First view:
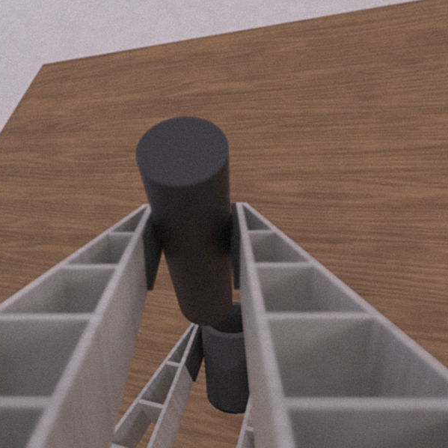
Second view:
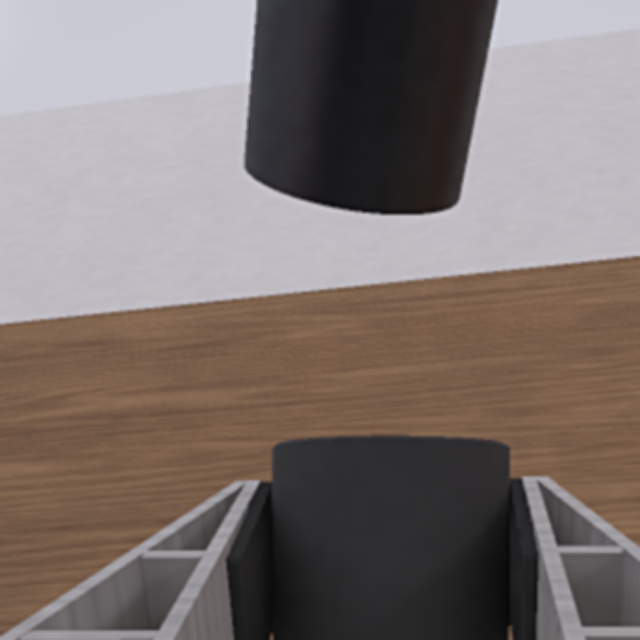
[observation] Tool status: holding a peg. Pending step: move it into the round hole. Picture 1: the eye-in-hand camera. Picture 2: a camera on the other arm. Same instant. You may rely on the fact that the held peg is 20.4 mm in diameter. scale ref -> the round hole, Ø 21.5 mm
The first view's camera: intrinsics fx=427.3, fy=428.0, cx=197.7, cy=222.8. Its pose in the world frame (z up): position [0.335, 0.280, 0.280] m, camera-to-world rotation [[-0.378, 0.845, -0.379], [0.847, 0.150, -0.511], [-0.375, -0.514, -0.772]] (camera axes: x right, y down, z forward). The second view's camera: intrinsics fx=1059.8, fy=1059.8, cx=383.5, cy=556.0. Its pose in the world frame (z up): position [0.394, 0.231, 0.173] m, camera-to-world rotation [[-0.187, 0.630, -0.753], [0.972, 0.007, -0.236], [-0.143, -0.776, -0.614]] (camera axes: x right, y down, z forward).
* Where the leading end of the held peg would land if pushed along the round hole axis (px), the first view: [208, 349]
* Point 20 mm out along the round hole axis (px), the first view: [230, 278]
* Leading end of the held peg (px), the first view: [205, 299]
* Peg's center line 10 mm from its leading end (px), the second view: [368, 64]

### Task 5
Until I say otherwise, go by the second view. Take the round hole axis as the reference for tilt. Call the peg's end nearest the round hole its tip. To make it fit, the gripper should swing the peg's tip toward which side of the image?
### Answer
Right

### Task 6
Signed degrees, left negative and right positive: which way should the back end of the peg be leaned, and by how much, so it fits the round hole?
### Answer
-9°
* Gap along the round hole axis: 23.2 mm

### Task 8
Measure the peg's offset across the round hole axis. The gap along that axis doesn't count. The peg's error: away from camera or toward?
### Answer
Toward the camera.

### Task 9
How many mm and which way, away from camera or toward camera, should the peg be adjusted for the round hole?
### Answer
22.7 mm away from the camera.
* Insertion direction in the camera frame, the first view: [0.06, 0.92, 0.38]
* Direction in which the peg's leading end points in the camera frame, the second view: [-0.15, 0.81, 0.56]
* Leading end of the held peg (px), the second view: [352, 178]
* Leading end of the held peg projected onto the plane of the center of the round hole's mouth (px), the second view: [352, 426]

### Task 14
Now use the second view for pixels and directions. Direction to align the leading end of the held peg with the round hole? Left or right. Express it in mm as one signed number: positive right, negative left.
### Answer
4.0
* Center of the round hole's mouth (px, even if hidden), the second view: [391, 445]
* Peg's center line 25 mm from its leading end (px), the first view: [200, 269]

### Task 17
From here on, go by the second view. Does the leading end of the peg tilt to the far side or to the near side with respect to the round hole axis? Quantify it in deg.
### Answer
33° to the far side

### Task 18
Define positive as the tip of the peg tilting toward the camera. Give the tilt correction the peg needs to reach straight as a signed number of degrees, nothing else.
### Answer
33
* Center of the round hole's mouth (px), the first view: [232, 318]
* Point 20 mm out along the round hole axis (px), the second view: [391, 271]

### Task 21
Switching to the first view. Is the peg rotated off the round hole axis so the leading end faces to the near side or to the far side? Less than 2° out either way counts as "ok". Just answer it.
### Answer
Far side
